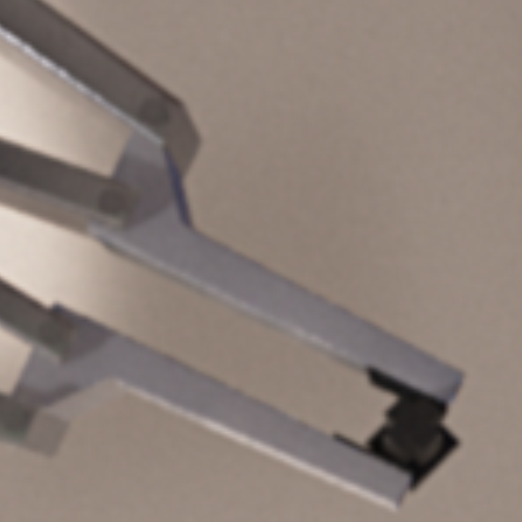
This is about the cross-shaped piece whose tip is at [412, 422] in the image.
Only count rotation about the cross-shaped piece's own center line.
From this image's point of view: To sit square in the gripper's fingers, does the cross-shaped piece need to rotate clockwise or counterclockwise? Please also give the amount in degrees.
counterclockwise, 18.6°
